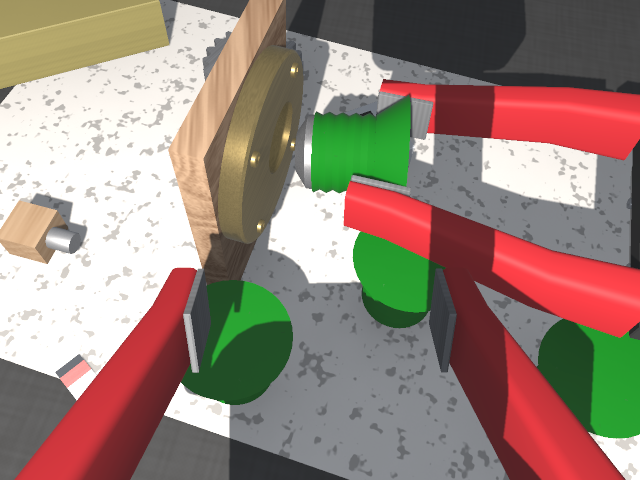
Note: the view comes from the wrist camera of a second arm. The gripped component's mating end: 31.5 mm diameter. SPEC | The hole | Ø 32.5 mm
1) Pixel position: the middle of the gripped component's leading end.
[297, 151]

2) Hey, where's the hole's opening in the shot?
[281, 137]

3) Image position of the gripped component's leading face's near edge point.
[294, 150]

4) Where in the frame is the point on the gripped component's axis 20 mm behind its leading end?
[343, 153]

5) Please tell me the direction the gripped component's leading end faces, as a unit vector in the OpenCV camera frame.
[-1.00, -0.05, 0.07]

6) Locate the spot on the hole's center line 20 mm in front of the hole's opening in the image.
[325, 149]

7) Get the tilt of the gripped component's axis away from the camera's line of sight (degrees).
83

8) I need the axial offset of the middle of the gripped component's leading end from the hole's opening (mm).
9.2

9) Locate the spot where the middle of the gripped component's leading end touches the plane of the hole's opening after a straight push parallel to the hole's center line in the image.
[277, 146]

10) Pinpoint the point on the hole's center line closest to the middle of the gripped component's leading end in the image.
[301, 143]

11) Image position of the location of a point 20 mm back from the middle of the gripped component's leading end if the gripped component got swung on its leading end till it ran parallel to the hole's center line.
[342, 163]

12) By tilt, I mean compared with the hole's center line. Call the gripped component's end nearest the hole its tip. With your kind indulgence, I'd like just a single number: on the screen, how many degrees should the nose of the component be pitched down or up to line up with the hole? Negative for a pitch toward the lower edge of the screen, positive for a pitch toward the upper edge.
+12°

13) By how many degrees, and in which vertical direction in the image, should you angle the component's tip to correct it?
12° up

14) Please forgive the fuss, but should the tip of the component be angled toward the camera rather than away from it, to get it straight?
No

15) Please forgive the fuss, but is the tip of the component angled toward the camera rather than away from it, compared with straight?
Yes

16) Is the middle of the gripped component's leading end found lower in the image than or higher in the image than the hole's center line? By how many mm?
3.9 mm lower

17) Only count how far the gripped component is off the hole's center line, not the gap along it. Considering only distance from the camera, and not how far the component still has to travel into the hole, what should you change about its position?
Move it farther from the camera
